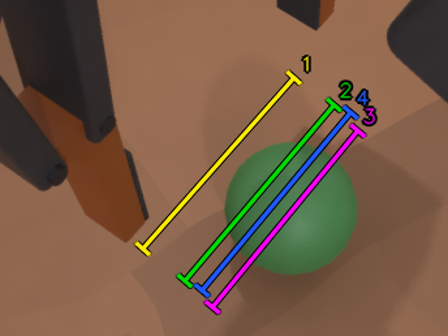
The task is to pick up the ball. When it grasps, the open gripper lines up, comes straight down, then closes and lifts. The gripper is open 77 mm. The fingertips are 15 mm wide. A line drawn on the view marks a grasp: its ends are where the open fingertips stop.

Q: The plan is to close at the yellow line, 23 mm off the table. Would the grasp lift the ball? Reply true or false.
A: false
